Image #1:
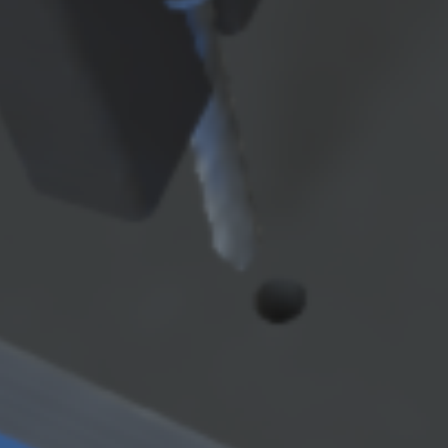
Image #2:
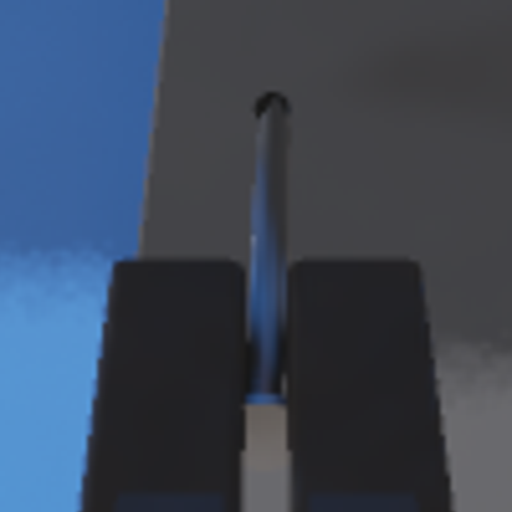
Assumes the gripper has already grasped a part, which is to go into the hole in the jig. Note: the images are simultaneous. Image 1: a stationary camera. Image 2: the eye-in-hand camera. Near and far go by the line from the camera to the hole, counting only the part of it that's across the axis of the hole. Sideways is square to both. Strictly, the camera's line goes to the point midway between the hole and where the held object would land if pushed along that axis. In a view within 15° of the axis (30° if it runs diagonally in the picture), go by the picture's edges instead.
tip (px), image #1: (243, 268)
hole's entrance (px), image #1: (280, 300)
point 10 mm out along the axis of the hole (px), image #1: (252, 223)
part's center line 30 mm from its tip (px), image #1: (195, 46)
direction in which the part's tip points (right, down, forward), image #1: [-0.04, 0.46, 0.89]
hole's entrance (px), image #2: (272, 108)
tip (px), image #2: (275, 100)
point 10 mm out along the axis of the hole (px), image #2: (273, 164)
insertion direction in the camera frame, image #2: [0.00, -0.46, 0.89]
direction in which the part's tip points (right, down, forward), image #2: [0.02, -0.55, 0.84]
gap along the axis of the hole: 2.5 mm
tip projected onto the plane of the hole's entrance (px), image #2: (275, 87)
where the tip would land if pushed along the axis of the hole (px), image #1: (251, 287)
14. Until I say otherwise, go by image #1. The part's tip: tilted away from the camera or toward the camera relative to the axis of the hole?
away
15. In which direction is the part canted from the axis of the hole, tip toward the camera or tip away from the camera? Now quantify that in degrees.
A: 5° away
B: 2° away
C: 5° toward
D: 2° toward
A
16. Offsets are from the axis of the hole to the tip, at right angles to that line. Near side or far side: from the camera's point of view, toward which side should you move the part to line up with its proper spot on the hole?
Near side
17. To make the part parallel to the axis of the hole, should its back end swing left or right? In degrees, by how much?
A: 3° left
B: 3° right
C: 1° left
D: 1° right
A
